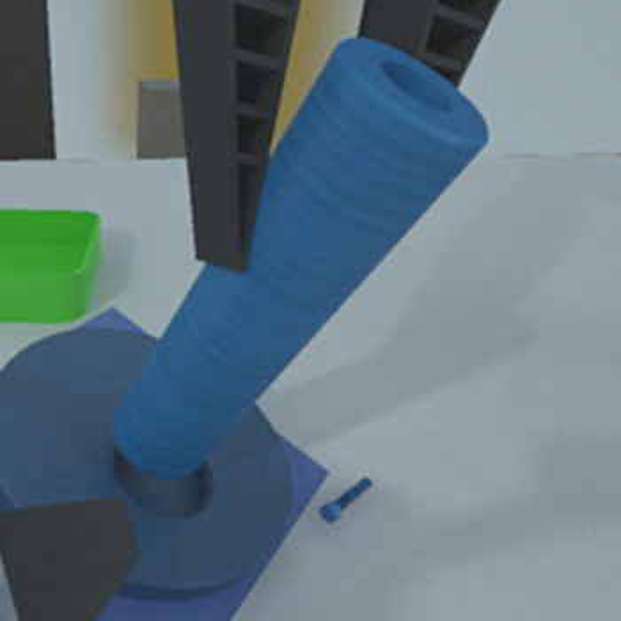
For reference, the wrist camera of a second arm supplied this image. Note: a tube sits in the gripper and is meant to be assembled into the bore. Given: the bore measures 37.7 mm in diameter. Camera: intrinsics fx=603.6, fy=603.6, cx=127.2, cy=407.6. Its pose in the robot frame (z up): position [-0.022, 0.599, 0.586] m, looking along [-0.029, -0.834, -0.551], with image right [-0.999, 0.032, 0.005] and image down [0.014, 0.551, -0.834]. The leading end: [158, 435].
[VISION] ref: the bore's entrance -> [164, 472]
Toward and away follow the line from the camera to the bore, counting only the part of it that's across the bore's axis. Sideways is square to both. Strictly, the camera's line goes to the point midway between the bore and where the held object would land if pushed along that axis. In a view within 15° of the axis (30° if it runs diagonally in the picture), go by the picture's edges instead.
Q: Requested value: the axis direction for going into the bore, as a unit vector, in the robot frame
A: [0.30, -0.23, -0.93]

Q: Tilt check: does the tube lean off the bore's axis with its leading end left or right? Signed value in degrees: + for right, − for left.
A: -5

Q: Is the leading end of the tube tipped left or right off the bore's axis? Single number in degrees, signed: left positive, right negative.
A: 5

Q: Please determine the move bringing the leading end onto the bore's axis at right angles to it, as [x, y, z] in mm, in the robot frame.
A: [-5.5, 7.1, -3.6]

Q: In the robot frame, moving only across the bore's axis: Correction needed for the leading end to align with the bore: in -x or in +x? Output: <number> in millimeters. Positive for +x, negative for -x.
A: -5.5

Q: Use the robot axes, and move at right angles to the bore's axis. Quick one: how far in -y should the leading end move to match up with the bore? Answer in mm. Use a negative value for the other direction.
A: -7.1

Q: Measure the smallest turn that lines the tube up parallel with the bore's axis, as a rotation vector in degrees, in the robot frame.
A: [6, 2, 1]

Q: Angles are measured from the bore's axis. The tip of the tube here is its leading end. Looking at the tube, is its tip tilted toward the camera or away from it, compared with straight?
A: away

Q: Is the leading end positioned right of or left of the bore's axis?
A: Left

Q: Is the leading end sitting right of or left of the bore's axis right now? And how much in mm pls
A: Left, 8.7 mm

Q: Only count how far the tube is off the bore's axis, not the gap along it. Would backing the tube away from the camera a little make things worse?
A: Yes
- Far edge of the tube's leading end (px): [177, 405]
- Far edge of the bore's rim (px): [180, 442]
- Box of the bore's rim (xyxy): [117, 433, 209, 514]
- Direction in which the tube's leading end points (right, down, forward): [-0.35, 0.56, 0.75]
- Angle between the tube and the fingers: 35°
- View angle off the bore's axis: 43°
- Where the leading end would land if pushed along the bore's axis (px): [148, 453]
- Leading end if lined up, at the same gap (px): [174, 454]
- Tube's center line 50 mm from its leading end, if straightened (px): [213, 338]
